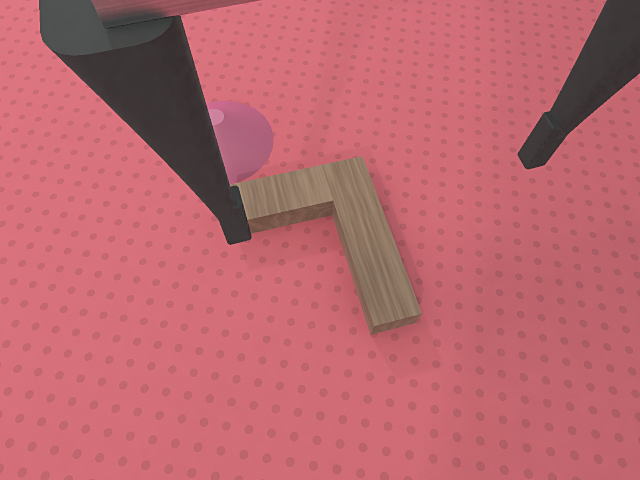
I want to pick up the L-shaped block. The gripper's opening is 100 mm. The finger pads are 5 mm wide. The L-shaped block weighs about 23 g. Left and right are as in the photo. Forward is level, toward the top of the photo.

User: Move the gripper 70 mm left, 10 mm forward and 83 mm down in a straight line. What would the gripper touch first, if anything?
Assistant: The L-shaped block
